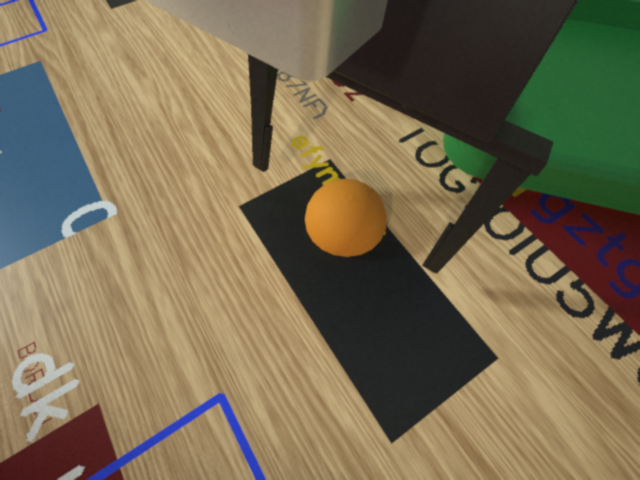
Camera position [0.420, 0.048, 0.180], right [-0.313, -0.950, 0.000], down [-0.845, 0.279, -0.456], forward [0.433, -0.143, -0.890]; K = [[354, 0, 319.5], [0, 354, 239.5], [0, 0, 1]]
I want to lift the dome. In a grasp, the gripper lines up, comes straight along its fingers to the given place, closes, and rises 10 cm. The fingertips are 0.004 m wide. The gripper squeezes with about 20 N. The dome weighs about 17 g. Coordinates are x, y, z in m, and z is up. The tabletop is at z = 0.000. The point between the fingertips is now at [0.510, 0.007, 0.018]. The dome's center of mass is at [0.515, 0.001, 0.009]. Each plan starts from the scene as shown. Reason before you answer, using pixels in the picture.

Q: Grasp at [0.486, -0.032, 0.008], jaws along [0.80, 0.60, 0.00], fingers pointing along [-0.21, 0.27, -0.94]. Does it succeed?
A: Open fingertips: [344, 196] and [509, 289]
Their height above the table: 0.008 m
Way in: a finger hits the dome at [347, 181].
Answer: No.

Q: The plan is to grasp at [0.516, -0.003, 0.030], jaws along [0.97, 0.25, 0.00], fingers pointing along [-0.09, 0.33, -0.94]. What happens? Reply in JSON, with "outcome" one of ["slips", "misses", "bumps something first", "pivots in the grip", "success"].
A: Open fingertips: [304, 126] and [419, 260]
Their height above the table: 0.030 m
Way in: clear.
Between the pads: nothing. They close 0.006 m short of it.
Answer: {"outcome": "misses"}

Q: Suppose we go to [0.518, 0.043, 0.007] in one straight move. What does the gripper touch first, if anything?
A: Path of the gripper's tip: [339, 214] to [273, 230]
Height above the table: 0.018 m to 0.007 m
Nothing is in the way.
Answer: Nothing
